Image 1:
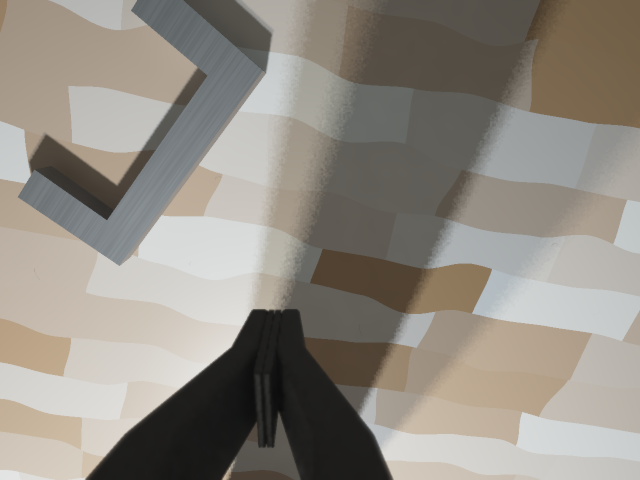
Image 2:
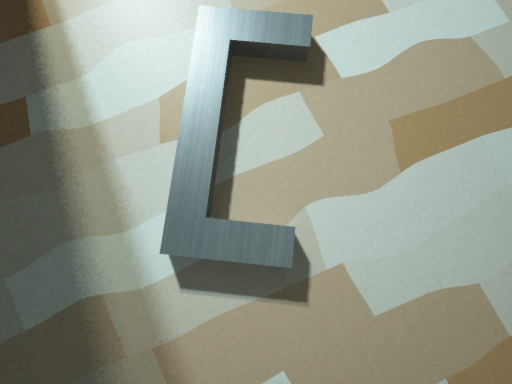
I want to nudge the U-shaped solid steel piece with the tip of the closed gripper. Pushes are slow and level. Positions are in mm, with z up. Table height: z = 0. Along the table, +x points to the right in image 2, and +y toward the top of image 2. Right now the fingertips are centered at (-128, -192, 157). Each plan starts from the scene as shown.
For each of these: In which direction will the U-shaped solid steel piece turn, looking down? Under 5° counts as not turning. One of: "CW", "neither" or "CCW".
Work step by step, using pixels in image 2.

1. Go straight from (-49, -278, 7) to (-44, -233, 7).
Center of mass: (224, 129)
Path: (200, 317) to (211, 230)
The line of the push goes through the center of mass.
That leaves almost no lever to turn it.
Answer: neither

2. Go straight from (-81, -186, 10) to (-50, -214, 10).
Center of mass: (224, 129)
Path: (149, 148) to (201, 196)
Looking along the push, its line passes 38 mm right of the center of mass.
Pushing on the right turns it counterclockwise.
Answer: CCW

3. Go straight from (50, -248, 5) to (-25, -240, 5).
Center of mass: (224, 129)
Path: (382, 258) to (246, 243)
Looking along the push, its line passes 65 mm left of the center of mass.
Pushing on the left turns it clockwise.
Answer: CW

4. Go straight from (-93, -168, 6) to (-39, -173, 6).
Center of mass: (224, 129)
Path: (133, 121) to (222, 129)
The line of the push goes through the center of mass.
That leaves almost no lever to turn it.
Answer: neither

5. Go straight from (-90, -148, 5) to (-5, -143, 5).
Center of mass: (224, 129)
Path: (139, 91) to (279, 83)
Looking along the push, its line passes 28 mm left of the center of mass.
Pushing on the left turns it clockwise.
Answer: CW

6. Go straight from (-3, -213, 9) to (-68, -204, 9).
Center of mass: (224, 129)
Path: (284, 195) to (169, 179)
Looking along the push, its line passes 34 mm left of the center of mass.
Pushing on the left turns it clockwise.
Answer: CW
